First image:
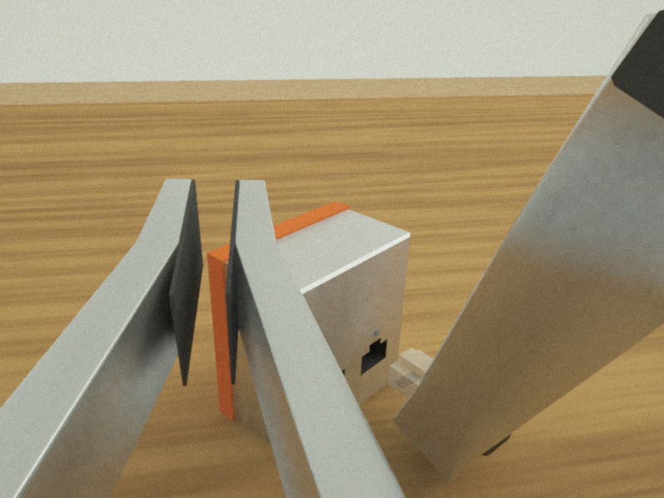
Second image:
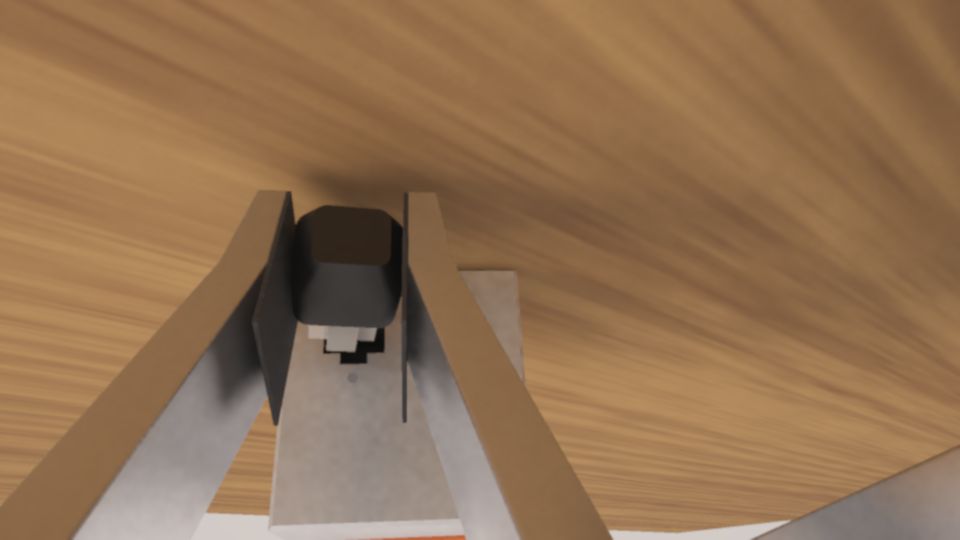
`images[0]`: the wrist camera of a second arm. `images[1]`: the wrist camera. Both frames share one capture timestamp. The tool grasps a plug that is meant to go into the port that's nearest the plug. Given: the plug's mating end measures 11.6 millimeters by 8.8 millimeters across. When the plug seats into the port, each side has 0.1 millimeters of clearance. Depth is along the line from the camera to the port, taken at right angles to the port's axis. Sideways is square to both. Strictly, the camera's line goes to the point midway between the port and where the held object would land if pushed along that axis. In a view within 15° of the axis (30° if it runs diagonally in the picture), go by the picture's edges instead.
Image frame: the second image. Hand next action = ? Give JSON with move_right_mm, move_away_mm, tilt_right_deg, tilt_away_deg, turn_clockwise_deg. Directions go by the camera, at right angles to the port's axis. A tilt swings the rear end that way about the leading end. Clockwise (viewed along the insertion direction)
{"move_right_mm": 1.7, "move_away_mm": 0.3, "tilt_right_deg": -7, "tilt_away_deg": 2, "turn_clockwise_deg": 0}
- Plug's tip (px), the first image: (403, 366)
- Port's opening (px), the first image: (374, 357)
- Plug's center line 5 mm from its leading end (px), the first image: (416, 375)
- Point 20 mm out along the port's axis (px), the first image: (432, 389)
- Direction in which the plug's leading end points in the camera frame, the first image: [-0.65, -0.37, 0.67]
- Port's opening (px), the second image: (354, 336)
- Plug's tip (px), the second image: (342, 323)
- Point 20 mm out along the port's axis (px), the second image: (345, 294)
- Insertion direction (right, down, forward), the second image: [-0.09, 0.45, 0.89]
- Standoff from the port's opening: 9.1 mm
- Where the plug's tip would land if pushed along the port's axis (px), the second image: (346, 340)
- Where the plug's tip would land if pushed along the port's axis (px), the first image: (377, 352)
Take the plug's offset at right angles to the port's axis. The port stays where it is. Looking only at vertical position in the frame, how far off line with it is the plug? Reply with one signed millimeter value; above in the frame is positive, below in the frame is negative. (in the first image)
+1.6 mm
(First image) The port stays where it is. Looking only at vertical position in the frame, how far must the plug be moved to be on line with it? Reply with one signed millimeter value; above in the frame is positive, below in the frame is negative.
-1.6 mm
